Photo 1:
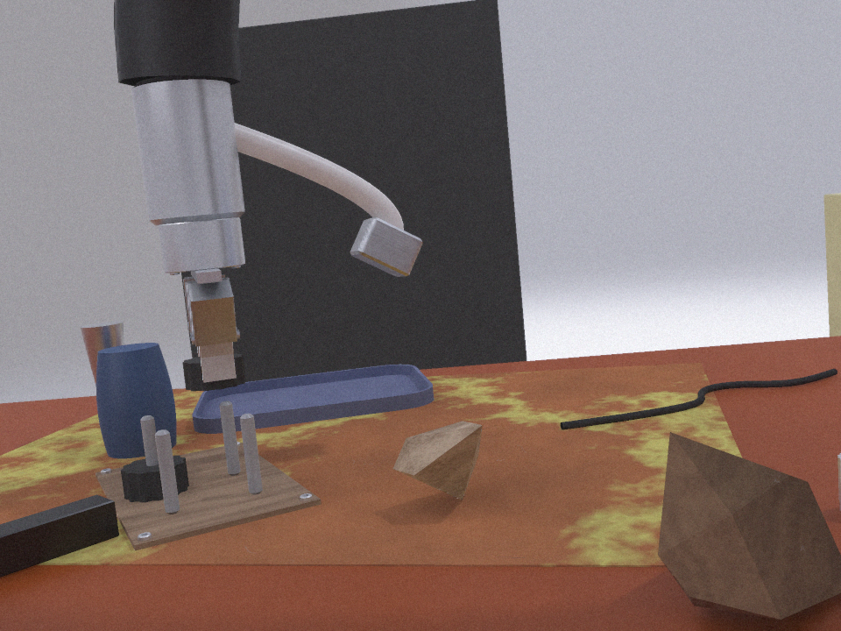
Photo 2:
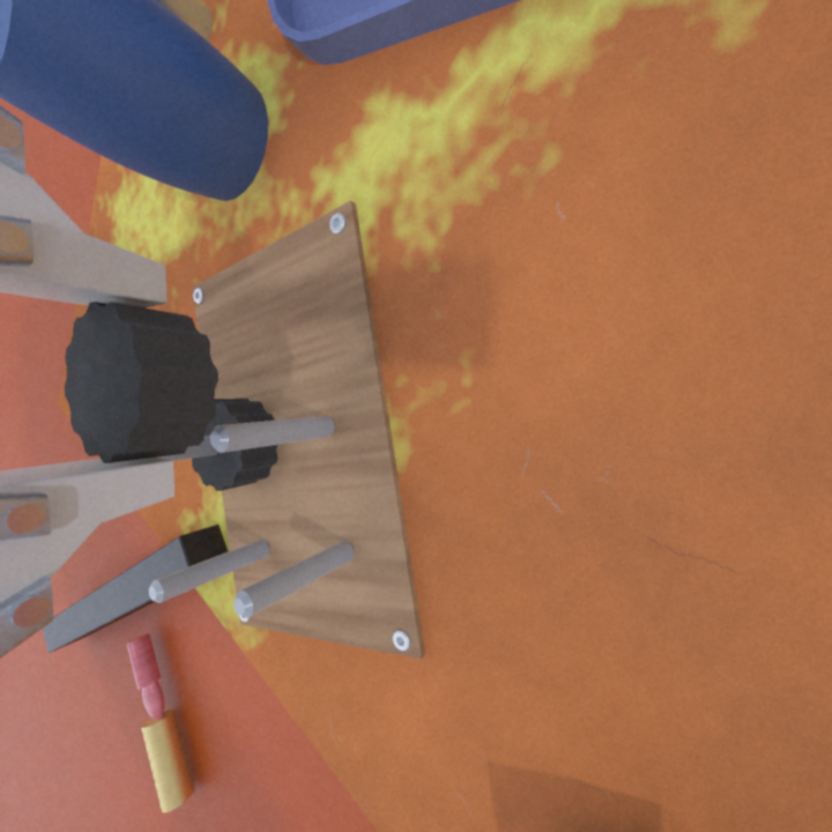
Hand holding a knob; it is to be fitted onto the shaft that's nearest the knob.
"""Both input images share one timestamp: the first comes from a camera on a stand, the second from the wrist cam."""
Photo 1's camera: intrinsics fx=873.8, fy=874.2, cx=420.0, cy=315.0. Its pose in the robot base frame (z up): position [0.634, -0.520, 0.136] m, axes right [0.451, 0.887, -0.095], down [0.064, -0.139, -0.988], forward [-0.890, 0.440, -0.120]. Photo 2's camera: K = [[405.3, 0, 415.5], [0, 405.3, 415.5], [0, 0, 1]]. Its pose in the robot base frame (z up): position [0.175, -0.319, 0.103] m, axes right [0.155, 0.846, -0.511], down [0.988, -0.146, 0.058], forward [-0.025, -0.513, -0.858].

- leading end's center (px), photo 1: (216, 385)
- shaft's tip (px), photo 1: (225, 401)
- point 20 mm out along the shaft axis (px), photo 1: (220, 365)
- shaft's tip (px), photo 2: (215, 439)
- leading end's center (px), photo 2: (175, 384)
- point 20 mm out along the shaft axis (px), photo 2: (123, 450)
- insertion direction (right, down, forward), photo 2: [0.51, -0.06, 0.86]
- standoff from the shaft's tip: 0.0073 m
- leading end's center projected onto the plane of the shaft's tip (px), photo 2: (205, 384)
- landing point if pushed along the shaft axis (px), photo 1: (217, 398)

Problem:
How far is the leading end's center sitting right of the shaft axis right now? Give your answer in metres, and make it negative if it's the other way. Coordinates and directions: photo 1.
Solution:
-0.0038

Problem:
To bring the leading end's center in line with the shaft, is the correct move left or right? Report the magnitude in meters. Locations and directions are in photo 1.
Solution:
right, 0.0038 m

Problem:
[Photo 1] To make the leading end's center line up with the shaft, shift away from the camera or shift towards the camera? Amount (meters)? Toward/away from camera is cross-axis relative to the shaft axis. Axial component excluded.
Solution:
towards, 0.0134 m

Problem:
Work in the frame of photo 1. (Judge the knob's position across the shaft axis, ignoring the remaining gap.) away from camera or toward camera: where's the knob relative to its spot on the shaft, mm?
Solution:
away from camera, 13.4 mm
